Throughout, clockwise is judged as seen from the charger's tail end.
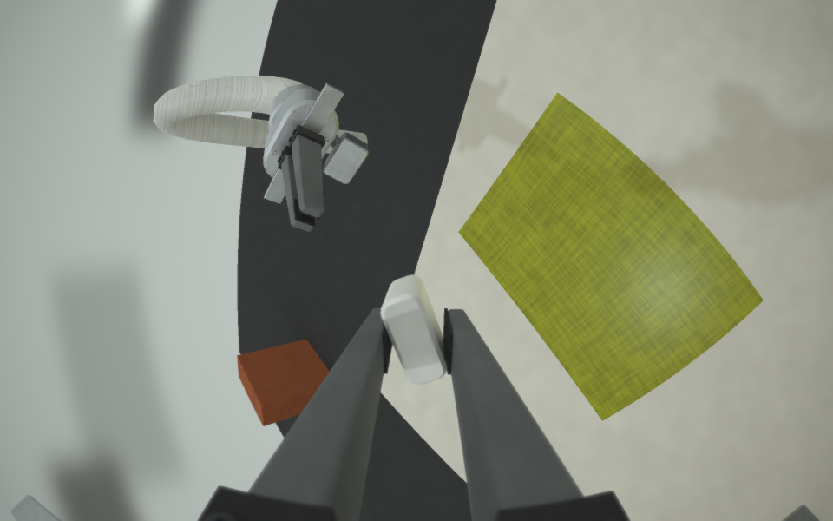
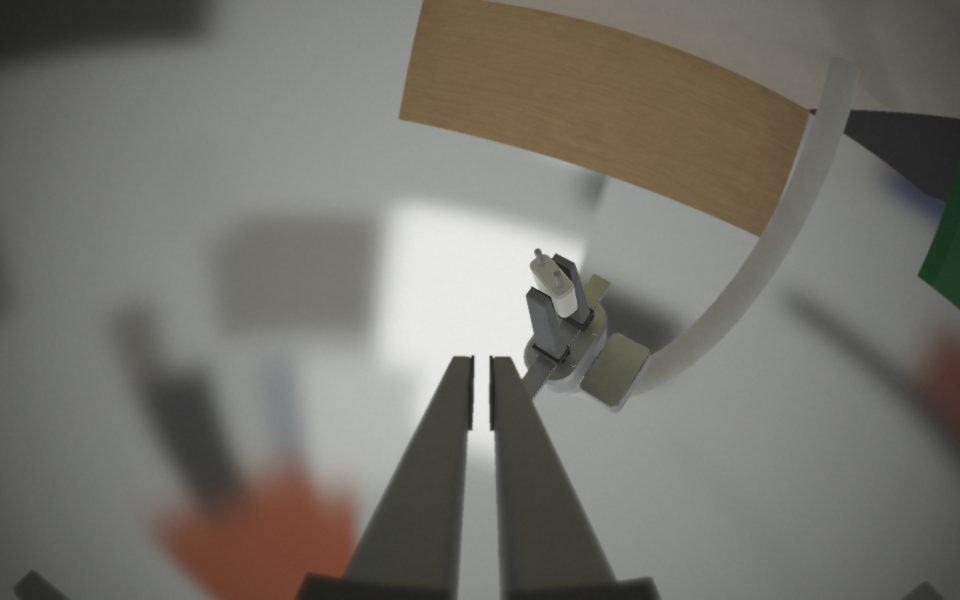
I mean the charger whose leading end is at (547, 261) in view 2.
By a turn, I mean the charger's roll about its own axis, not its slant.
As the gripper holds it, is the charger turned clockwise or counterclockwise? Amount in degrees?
21° counterclockwise
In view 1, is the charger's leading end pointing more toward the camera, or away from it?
away
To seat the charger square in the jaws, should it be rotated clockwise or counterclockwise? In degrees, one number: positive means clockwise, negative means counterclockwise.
+21
